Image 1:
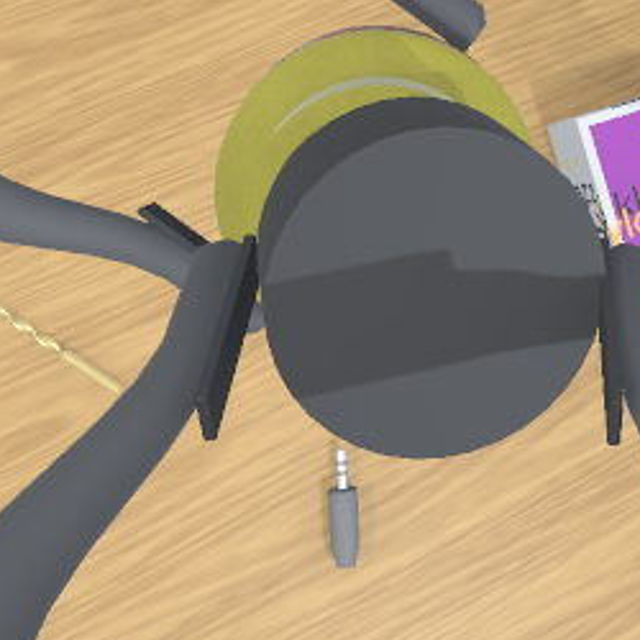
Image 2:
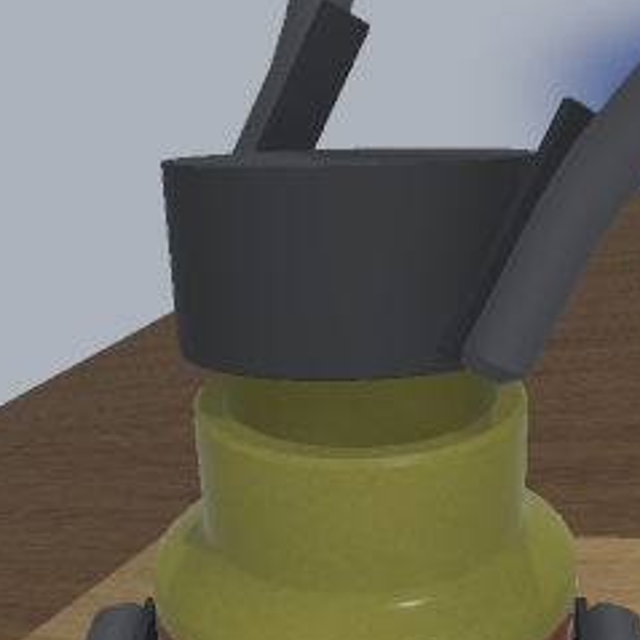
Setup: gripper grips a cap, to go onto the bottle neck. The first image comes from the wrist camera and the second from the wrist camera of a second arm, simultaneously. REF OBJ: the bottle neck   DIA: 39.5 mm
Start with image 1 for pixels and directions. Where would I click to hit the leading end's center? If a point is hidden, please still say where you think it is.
(410, 245)
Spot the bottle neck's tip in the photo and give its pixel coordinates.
(380, 221)
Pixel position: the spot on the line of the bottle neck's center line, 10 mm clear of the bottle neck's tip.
(380, 236)
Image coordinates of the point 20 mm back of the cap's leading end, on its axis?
(438, 292)
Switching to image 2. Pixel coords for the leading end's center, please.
(360, 341)
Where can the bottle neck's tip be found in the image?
(361, 389)
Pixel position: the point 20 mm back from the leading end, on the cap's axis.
(352, 171)
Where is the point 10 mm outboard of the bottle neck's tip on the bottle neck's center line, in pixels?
(359, 309)
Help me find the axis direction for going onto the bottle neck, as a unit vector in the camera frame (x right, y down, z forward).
[-0.01, 0.90, 0.44]
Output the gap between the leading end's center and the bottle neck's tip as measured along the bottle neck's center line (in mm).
4 mm
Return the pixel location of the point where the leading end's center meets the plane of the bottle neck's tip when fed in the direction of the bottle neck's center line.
(361, 373)
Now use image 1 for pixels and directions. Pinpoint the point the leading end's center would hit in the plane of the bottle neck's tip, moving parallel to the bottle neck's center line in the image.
(409, 238)
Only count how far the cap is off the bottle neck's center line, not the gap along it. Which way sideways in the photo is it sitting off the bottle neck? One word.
right
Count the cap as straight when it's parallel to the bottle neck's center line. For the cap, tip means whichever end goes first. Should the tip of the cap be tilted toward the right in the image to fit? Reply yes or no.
yes
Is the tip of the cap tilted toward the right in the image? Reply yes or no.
no
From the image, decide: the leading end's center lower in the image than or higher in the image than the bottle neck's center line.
Lower
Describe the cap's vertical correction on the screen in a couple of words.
Move it up
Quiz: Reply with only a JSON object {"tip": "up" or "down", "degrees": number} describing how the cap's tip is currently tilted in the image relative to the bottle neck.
{"tip": "up", "degrees": 4}
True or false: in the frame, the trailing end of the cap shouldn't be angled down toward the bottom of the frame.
True
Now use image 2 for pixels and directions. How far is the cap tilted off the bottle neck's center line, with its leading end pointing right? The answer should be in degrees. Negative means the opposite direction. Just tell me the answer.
1
